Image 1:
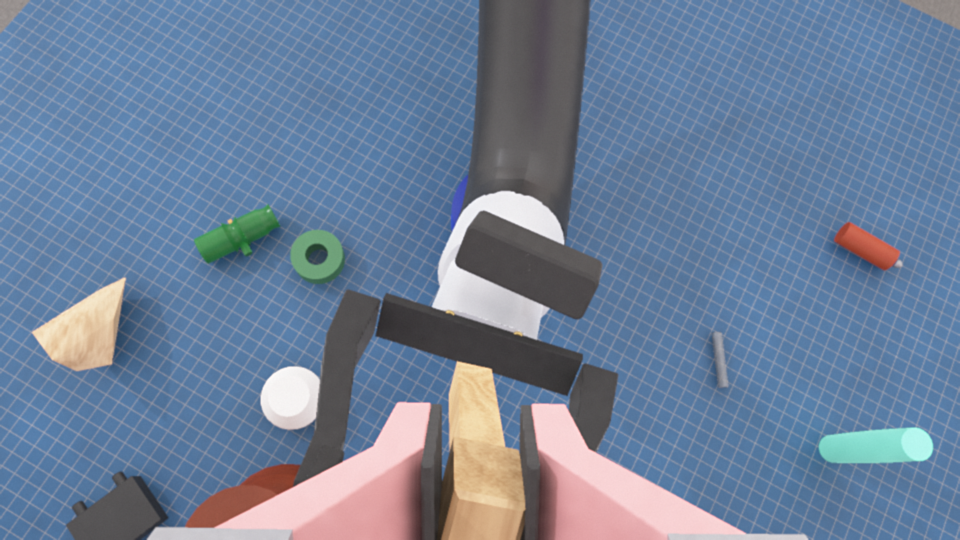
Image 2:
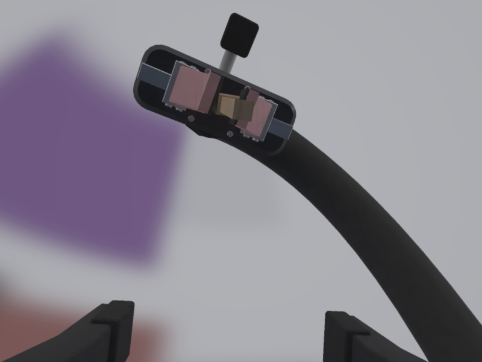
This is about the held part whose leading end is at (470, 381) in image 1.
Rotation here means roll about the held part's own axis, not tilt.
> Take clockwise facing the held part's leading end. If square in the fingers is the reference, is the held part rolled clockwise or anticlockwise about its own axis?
anticlockwise
